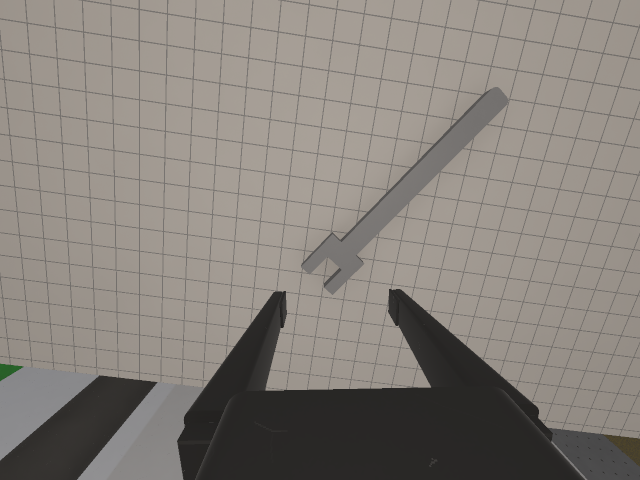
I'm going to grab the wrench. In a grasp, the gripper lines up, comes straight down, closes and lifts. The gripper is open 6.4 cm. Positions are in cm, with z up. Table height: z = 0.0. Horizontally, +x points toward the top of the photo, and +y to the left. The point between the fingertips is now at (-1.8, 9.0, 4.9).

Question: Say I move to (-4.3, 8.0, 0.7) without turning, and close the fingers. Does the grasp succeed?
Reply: No.

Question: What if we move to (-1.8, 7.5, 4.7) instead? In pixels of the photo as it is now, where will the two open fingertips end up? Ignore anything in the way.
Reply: (310, 301) and (411, 299)
